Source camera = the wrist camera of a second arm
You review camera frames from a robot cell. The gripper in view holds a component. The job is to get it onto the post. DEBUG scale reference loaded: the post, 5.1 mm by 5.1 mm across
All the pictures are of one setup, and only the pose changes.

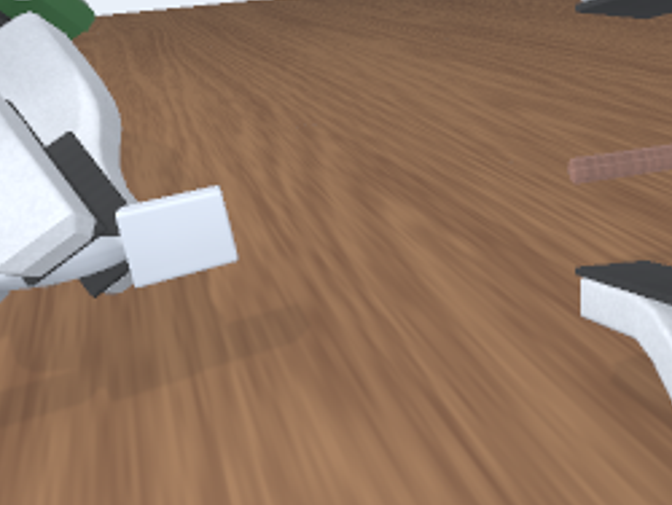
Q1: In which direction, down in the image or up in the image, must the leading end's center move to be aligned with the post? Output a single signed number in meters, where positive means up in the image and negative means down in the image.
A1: 0.0000
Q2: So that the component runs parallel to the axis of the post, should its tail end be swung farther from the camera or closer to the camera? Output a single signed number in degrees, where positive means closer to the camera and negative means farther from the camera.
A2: -14
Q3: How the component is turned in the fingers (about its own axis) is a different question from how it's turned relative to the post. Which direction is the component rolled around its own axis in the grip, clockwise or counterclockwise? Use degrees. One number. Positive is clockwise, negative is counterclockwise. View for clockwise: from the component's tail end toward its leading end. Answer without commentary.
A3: +25
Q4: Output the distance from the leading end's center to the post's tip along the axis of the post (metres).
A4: 0.0664 m

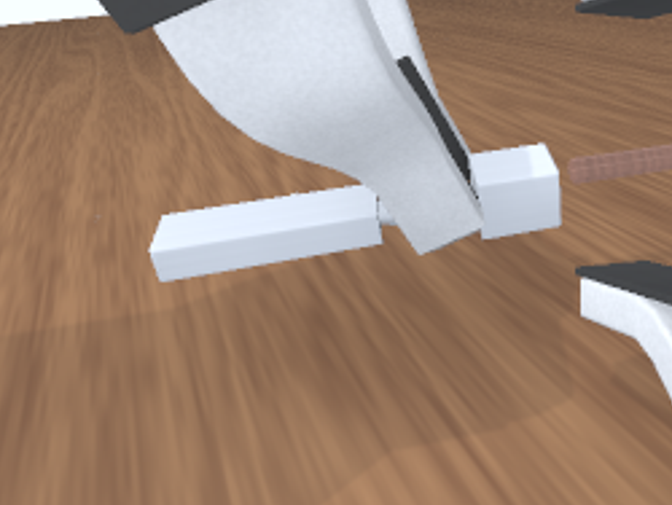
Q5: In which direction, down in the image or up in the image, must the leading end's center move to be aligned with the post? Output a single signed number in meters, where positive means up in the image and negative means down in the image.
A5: +0.0020
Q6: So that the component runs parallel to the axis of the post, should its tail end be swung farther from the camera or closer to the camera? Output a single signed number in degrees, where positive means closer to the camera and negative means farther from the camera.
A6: -1
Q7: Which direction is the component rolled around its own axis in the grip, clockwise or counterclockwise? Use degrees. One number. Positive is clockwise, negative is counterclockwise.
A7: -3
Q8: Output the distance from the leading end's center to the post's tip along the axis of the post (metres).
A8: 0.0034 m

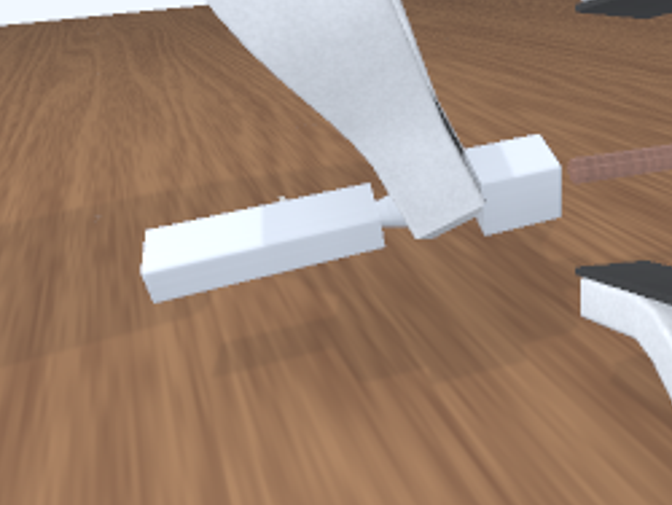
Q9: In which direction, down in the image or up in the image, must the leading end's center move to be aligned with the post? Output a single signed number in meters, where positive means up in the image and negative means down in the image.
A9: +0.0001
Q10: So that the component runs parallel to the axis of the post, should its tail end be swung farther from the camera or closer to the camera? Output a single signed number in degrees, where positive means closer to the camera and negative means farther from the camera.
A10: -7
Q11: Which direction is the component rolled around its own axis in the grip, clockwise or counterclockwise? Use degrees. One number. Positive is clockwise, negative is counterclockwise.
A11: +18
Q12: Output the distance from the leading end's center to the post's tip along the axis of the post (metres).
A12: 0.0038 m

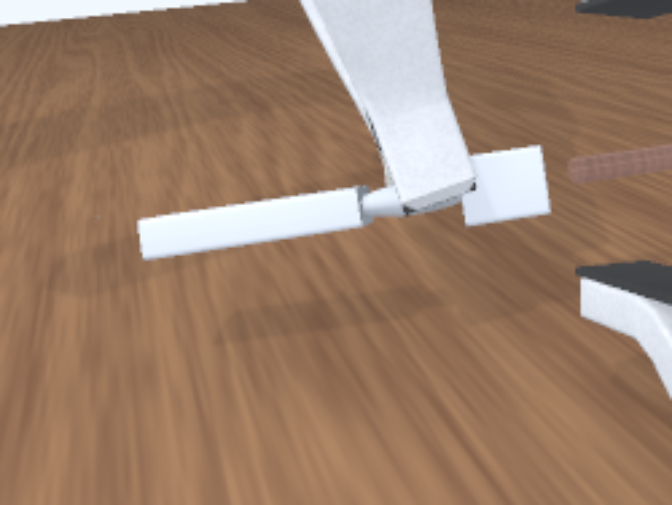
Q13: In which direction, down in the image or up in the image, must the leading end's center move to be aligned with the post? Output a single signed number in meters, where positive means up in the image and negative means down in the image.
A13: +0.0006
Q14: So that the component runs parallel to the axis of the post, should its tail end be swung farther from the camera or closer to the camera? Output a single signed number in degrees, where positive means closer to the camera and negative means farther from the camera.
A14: +6
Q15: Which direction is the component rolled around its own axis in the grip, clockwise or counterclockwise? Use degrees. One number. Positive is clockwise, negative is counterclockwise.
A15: +6
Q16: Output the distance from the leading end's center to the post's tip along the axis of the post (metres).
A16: 0.0059 m

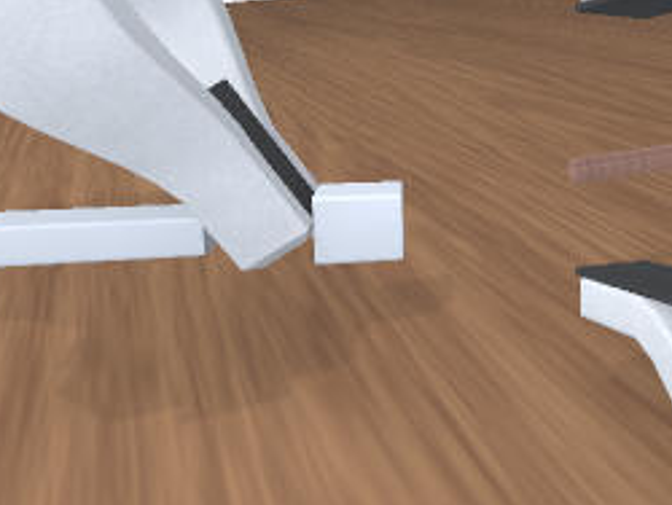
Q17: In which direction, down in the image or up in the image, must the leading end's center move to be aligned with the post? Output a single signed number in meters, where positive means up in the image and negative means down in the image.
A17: +0.0046
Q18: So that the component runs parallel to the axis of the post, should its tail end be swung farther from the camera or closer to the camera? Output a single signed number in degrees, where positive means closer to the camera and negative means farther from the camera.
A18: -1
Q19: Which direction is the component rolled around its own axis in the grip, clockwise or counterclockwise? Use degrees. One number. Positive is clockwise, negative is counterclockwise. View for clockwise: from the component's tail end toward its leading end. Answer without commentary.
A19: -6
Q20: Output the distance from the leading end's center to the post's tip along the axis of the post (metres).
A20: 0.0349 m

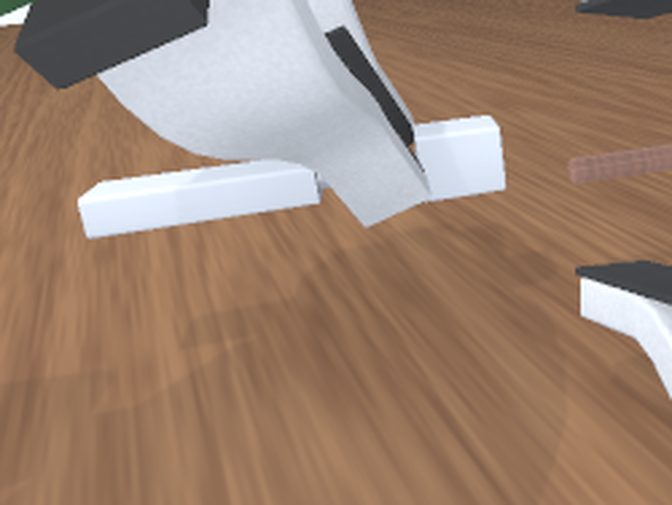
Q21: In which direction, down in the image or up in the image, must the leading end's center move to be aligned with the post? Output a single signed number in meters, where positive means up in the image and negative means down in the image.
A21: -0.0064
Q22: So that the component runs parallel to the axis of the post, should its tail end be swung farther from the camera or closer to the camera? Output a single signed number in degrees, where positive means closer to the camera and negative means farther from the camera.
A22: -2
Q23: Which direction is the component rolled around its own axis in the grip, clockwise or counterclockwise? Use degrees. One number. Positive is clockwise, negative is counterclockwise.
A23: -28
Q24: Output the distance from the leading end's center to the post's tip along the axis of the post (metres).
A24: 0.0138 m

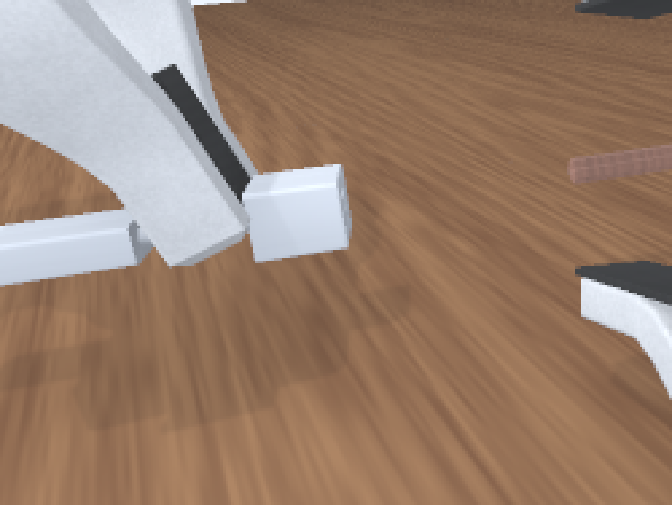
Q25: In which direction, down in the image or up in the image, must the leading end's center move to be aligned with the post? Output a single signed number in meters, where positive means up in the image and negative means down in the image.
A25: 0.0000
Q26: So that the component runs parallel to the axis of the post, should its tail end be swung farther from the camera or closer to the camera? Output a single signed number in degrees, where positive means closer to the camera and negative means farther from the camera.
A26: 0
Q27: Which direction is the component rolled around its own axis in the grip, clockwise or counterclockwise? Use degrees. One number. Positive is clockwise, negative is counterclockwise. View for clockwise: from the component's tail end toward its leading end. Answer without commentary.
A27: 0
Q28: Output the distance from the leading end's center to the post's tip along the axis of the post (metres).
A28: 0.0452 m

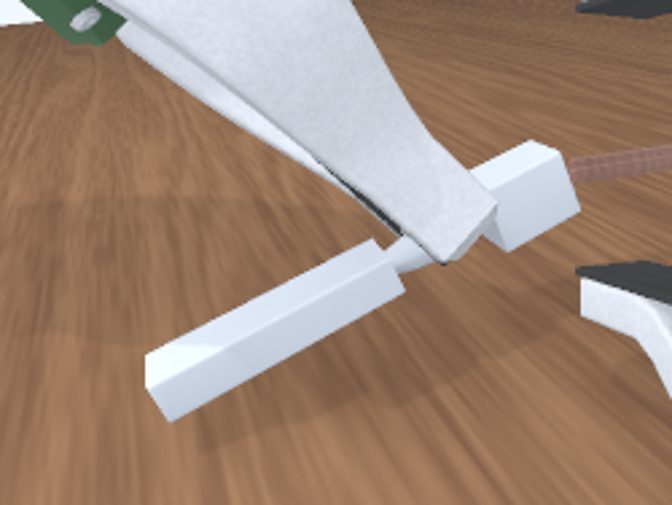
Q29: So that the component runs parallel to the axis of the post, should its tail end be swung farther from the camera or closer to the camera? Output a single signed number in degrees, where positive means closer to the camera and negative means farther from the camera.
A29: -11
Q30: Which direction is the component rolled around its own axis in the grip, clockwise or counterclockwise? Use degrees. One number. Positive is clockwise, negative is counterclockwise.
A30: +16
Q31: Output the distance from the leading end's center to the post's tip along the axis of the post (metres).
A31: 0.0044 m
